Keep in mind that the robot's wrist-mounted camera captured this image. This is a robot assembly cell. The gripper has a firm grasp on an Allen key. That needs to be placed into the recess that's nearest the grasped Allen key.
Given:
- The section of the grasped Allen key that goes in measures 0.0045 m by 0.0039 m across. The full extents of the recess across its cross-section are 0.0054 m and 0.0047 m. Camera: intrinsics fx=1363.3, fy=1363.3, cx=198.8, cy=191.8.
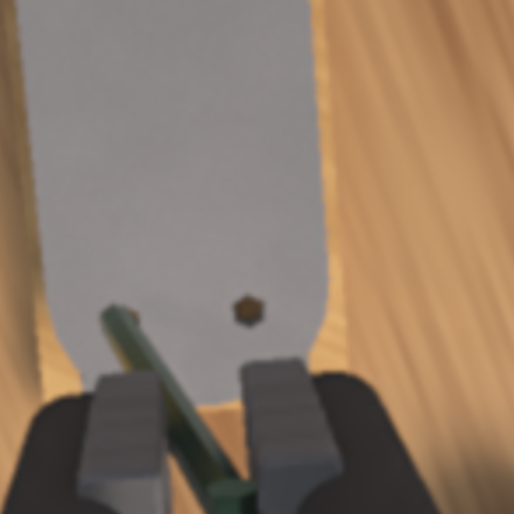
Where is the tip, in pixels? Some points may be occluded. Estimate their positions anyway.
x=114, y=319
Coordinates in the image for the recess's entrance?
x=123, y=322
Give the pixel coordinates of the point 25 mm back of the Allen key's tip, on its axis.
x=143, y=366
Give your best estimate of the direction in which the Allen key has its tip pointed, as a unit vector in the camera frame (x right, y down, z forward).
[-0.20, -0.13, 0.97]
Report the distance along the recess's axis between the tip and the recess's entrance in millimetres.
Can't tell exactly from nearly end-on: about 17 to 39 mm. A side view would settle it.
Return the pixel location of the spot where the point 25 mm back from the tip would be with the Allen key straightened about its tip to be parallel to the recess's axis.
x=105, y=370
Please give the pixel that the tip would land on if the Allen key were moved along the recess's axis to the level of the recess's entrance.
x=119, y=285
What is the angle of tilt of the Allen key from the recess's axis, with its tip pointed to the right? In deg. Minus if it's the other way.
-10
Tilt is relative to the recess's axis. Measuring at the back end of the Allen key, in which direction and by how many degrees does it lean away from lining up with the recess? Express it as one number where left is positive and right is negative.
-10°
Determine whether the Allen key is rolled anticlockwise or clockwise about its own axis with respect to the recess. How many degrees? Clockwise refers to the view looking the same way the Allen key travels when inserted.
Hard to tell from this view: probably between 24° clockwise and 5° anticlockwise. A closer look or another angle would help.
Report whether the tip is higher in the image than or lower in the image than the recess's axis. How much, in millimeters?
5.7 mm higher
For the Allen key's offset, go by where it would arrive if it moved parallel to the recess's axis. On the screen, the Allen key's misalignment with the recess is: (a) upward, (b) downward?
(a) upward
